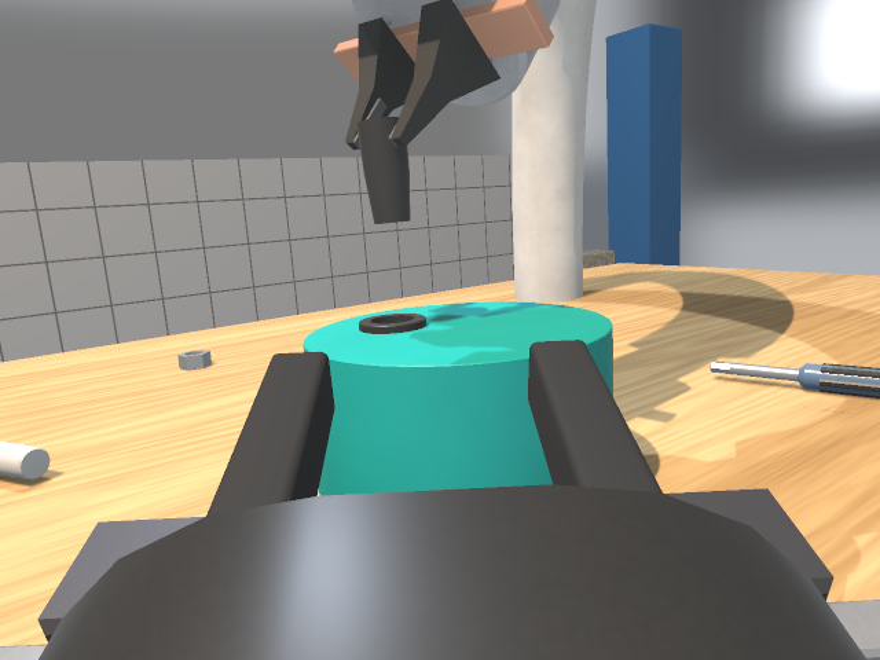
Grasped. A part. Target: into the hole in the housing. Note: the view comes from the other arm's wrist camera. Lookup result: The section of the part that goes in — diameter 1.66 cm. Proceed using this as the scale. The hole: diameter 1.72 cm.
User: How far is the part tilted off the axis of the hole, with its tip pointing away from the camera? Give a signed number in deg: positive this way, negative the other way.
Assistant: -2.2

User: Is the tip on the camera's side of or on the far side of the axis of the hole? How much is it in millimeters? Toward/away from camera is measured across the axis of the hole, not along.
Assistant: Can't tell exactly from this view: probably between 6.0 mm to the camera's side and 7.0 mm to the far side. A closer look or another angle would help.

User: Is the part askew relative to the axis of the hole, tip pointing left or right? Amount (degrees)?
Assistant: Right, 2.0 degrees

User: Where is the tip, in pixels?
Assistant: [392, 222]

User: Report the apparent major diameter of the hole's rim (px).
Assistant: 45 px

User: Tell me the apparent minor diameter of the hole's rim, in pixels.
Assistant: 8 px

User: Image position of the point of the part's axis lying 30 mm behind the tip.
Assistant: [382, 138]

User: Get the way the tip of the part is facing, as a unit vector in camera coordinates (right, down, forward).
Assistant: [0.10, 0.98, 0.16]

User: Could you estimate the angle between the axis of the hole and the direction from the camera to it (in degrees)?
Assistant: 80.0 degrees

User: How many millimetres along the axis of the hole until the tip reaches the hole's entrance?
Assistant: 36.5 mm

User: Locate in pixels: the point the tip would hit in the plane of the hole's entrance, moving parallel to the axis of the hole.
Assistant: [399, 320]

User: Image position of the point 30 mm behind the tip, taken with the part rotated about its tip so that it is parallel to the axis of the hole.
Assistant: [385, 137]

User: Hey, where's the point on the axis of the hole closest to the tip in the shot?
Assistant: [384, 222]
